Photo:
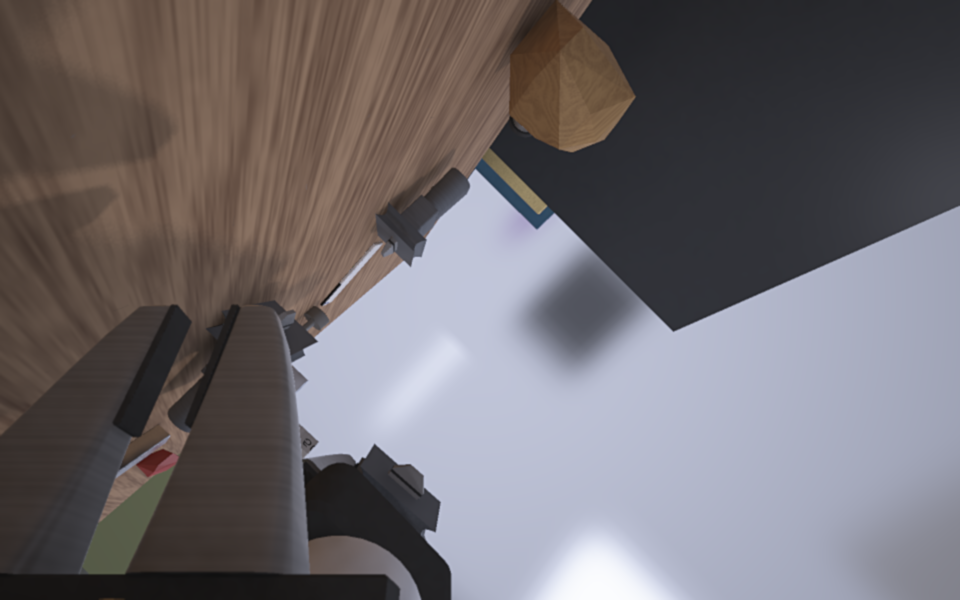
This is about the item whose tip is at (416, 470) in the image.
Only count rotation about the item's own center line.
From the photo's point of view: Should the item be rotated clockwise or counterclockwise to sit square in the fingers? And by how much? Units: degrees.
0°
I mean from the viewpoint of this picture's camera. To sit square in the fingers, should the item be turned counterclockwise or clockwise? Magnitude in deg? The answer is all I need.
0°
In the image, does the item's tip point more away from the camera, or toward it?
toward
